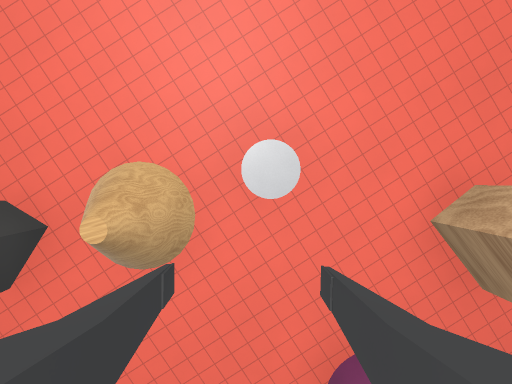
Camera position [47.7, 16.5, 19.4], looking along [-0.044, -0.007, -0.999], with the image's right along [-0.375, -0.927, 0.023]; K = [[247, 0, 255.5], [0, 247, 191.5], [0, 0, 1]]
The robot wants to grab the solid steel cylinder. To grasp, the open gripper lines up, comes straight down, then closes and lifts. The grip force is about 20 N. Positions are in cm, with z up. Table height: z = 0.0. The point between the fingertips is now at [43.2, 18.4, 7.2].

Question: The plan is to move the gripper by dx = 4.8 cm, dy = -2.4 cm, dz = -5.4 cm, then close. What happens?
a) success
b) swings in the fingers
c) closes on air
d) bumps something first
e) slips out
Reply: a

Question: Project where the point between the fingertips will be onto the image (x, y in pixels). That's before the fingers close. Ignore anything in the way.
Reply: [255, 175]

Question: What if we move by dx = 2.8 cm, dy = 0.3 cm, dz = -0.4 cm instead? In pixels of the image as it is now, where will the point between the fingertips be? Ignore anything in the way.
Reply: [221, 229]

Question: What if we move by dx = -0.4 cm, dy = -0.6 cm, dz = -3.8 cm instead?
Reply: [259, 258]
